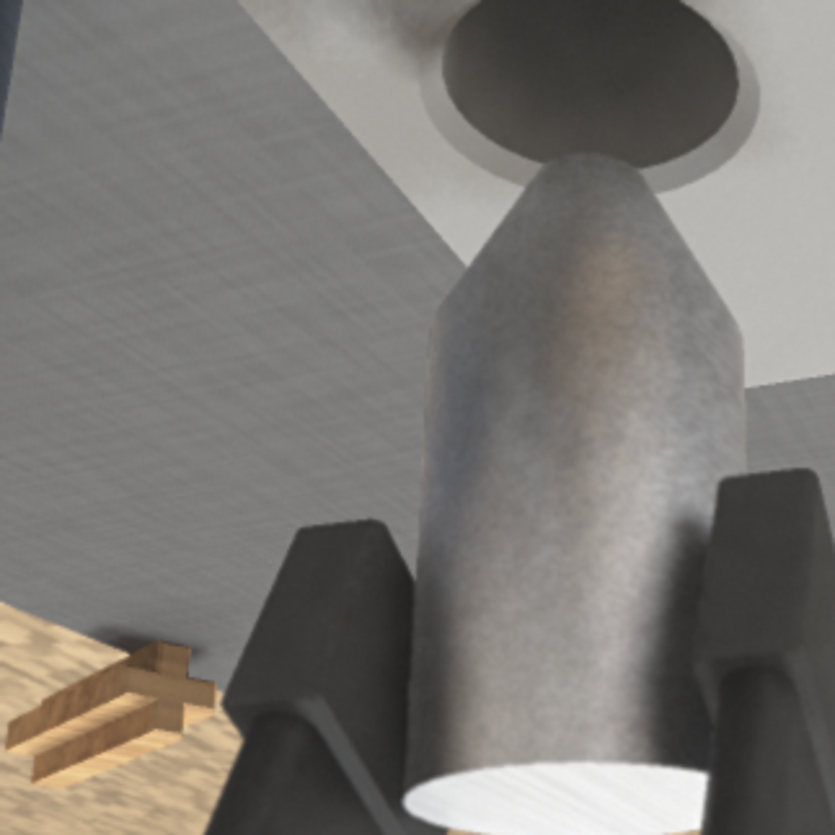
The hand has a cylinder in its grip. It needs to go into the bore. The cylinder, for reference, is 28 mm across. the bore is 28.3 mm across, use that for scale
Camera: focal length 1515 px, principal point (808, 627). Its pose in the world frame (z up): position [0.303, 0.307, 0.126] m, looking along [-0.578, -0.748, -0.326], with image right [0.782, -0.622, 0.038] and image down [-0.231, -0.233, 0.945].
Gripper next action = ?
It's lined up and straight, so push it straight in.

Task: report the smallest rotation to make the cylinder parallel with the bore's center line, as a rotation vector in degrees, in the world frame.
[0, 0, 0]

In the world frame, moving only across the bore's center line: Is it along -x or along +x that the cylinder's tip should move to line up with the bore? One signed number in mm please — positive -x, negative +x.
-0.1

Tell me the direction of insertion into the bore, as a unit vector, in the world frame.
[0.00, 0.00, -1.00]

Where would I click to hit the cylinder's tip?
(590, 189)

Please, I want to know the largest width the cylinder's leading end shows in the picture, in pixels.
116 px

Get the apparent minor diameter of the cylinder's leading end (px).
68 px

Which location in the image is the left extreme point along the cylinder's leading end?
(532, 185)

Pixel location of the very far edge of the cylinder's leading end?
(590, 222)

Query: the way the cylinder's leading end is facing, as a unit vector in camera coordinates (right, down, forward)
[-0.04, -0.94, 0.33]

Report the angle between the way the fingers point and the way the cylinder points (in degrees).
27°

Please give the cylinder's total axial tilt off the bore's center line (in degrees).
0°
